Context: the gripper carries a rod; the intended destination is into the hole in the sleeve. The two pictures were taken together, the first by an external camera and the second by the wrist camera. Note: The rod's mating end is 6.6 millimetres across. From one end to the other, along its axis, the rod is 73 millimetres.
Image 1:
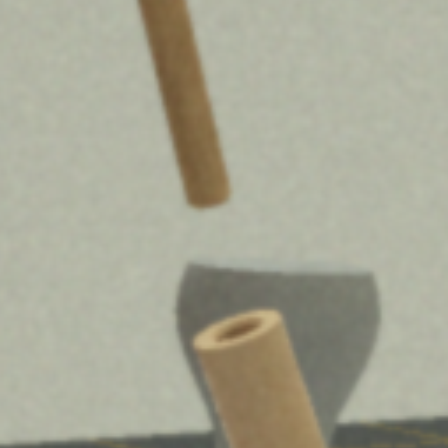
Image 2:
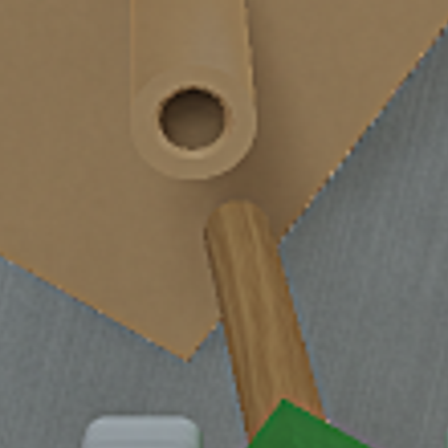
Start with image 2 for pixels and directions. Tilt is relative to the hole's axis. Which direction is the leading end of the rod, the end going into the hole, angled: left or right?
left
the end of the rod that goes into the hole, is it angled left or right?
left
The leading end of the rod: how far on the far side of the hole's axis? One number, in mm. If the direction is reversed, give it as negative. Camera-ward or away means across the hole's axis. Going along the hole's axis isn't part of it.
2.0
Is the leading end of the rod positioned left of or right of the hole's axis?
Right
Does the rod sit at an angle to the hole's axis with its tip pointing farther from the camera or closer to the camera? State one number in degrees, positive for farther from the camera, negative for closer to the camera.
4
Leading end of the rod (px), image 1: [211, 204]
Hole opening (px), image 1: [237, 329]
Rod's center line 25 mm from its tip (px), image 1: [169, 32]
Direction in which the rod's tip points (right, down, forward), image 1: [0.20, 0.93, 0.31]
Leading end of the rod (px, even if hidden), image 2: [236, 228]
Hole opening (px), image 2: [193, 123]
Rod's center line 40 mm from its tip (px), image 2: [287, 432]
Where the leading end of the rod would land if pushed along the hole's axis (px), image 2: [230, 138]
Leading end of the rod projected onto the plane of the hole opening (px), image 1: [254, 330]
